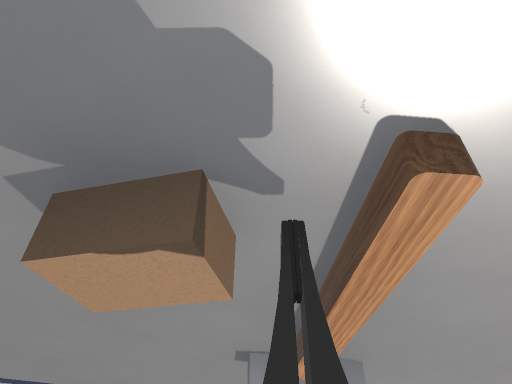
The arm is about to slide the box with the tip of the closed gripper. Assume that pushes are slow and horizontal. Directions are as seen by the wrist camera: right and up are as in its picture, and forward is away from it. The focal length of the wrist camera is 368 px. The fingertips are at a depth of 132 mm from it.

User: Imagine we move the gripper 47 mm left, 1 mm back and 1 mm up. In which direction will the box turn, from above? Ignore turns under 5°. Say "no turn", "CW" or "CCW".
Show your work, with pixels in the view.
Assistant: The push goes from (291, 225) to (159, 221).
In the view, it goes mostly left.
The center of mass is at (143, 247).
The push's line passes above the center of mass.
Pushing left, above the center of mass, turns it counterclockwise.
Answer: CCW
